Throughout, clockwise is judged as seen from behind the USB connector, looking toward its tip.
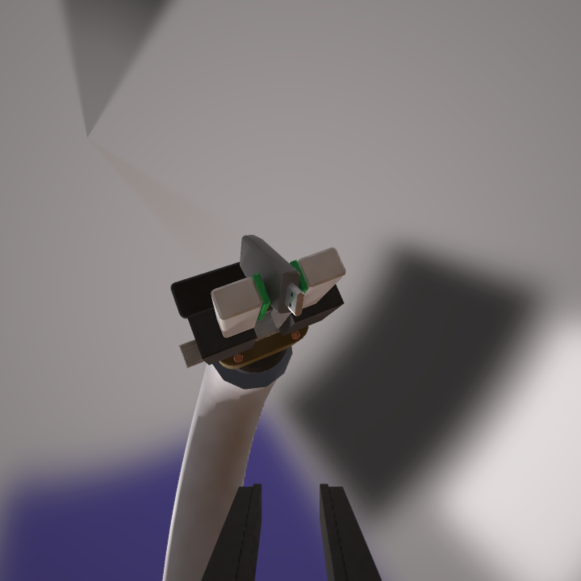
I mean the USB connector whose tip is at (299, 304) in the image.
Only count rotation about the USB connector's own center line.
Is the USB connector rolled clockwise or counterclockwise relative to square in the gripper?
counterclockwise
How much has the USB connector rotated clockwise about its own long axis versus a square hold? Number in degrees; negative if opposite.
-19
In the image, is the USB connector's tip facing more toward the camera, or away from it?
toward
